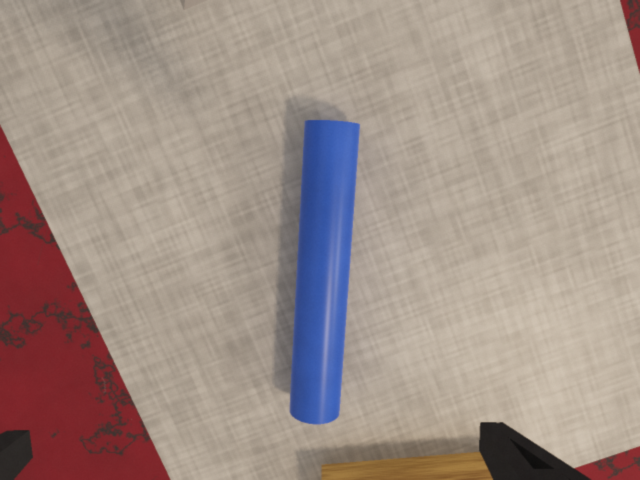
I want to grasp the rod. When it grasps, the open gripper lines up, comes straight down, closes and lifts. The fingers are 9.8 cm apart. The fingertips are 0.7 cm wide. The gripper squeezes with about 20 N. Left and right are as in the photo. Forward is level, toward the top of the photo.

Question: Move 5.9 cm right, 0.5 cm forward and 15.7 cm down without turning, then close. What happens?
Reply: A finger hits the rod on the way in.
